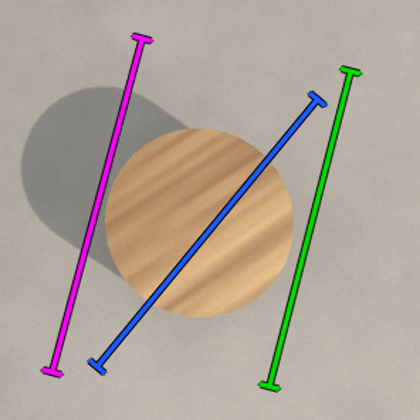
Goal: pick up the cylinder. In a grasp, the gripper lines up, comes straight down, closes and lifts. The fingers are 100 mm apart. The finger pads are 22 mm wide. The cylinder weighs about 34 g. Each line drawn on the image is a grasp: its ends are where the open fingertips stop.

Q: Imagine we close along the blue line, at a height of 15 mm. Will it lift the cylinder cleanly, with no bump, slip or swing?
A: Yes.
